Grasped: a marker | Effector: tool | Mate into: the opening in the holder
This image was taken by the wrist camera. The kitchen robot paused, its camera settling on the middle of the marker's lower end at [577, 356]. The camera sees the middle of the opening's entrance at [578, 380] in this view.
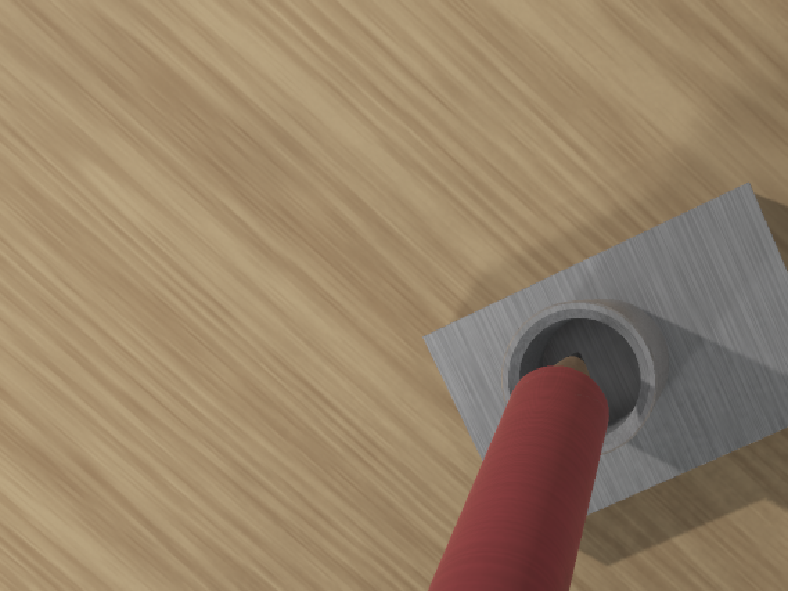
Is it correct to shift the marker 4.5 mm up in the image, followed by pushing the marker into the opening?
Not yet. That move goes the wrong way. Tilt the marker's rear end 19.9 deg up in the image, pivoting on its leading end. Move the marker 4.5 mm down in the image. Then push it straight in.

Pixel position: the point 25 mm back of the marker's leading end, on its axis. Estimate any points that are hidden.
[555, 423]

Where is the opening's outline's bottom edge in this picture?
[579, 441]

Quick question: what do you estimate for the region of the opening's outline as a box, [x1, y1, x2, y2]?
[517, 318, 640, 441]

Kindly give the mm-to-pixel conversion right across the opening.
5.7

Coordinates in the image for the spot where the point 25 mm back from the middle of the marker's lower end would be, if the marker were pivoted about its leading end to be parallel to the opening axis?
[555, 366]

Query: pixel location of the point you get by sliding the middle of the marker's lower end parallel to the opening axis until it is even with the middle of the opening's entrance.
[580, 354]
